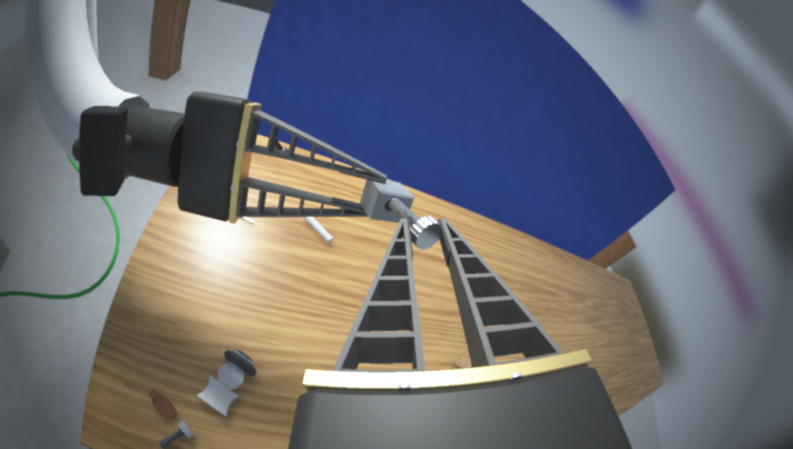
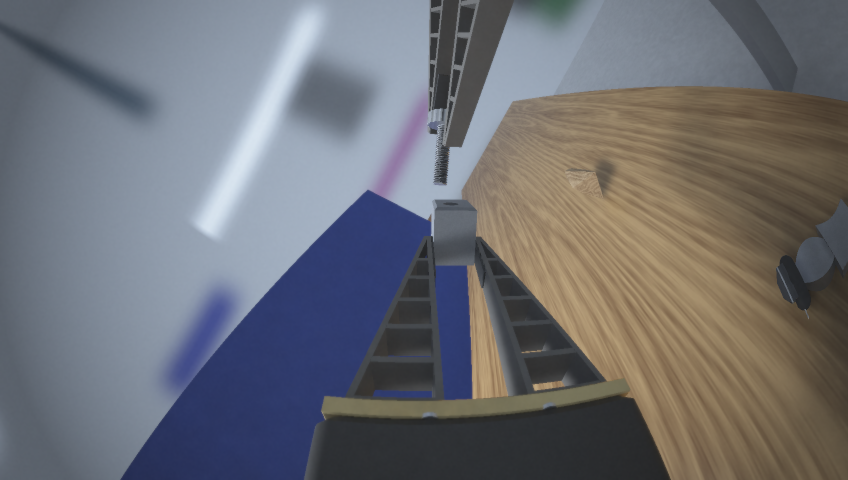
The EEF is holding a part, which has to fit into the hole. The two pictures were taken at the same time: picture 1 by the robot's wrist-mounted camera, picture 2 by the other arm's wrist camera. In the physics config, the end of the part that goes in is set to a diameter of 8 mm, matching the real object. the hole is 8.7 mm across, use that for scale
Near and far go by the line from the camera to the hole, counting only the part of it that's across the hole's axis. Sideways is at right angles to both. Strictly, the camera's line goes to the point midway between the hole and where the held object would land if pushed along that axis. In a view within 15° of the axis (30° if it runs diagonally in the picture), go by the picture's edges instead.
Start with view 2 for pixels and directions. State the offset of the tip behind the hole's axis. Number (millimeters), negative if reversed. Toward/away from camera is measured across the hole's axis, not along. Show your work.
View 2: tip at (440, 184), hole at (450, 203)
View 1: tip at (394, 202), hole at (390, 205)
Let g be the gap along the axis, d the offset away from view 2's camera, and s the offset to the right in view 2
s ≈ -6.2 mm
In view 2 it looks 10.3 mm out along the axis: 0.99 g + 0.17 d = 10.3
In view 1 it looks 0.1 mm out along the axis: 0.52 g + 0.73 d + 0.44 s = 0.1
Solving: g = 11.1 mm, d = -4.0 mm
So: -4.0
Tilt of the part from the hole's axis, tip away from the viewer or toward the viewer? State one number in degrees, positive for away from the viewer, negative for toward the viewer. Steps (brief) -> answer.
If it were straight, the part would be seen about 84° from end-on
It's seen about 97° from end-on
Its tail end leans 97 - 84 = 13° away from the viewer, so its tip points toward the viewer
So: -13
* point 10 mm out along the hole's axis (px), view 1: (395, 211)
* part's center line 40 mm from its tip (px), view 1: (429, 236)
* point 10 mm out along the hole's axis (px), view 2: (451, 186)
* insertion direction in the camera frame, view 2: [-0.01, 0.96, 0.28]
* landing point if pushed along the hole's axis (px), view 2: (439, 204)
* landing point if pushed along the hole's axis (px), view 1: (388, 196)
